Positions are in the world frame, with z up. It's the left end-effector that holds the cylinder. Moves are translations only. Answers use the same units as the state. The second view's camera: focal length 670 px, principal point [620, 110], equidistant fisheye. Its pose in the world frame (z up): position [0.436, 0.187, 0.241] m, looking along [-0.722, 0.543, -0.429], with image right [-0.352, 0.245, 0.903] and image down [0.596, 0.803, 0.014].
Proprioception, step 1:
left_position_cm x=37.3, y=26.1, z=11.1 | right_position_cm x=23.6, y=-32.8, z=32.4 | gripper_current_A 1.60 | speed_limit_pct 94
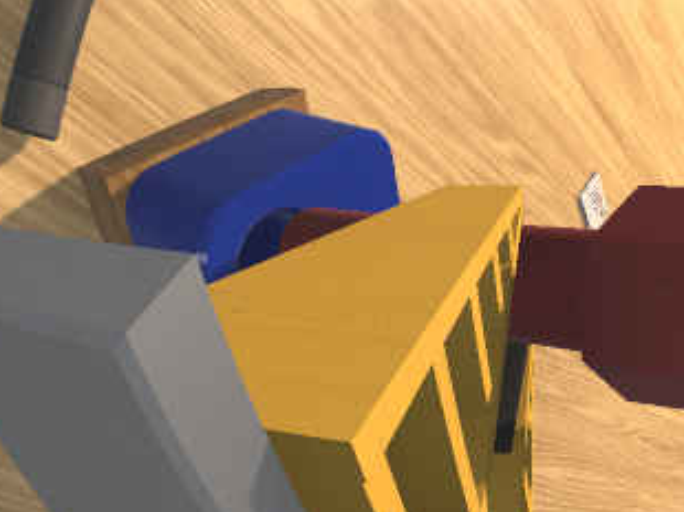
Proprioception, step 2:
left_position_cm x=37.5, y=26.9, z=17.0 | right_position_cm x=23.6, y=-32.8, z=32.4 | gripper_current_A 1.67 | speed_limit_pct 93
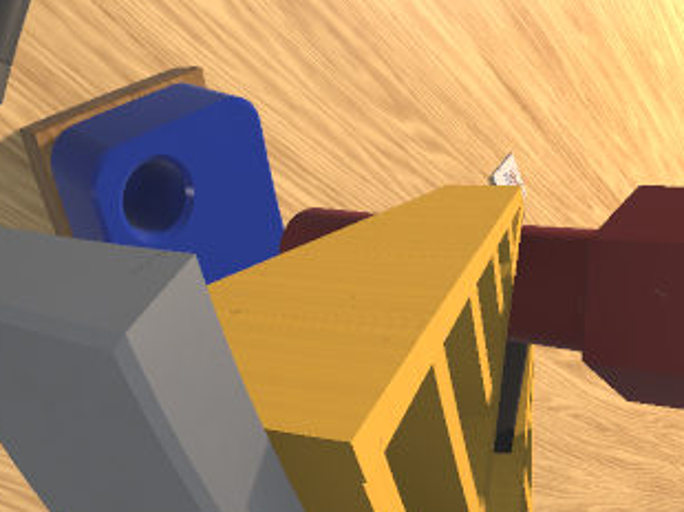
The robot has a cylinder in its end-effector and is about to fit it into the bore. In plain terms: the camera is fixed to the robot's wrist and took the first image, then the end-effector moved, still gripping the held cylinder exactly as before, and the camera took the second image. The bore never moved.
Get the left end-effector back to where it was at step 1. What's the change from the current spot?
x=-0.2, y=-0.8, z=-5.9
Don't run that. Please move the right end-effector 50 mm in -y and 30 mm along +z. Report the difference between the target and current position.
x=0.0, y=-5.0, z=3.0
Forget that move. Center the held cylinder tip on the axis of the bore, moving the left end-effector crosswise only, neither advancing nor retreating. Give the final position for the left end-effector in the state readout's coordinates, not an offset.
x=38.2, y=26.6, z=17.0
